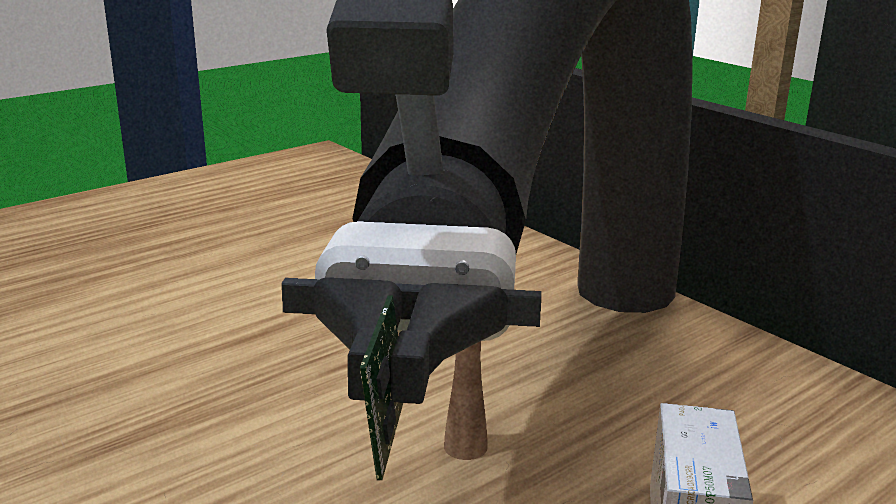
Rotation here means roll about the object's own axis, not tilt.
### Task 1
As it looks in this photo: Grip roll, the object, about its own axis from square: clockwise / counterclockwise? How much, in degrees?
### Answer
Counterclockwise, 7 deg

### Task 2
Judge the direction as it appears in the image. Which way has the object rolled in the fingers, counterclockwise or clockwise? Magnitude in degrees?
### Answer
Counterclockwise, 7 deg

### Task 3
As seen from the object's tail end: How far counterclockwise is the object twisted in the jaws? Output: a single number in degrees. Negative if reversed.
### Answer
-7

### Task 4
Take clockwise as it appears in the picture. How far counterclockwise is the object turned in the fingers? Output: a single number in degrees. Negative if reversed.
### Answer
7
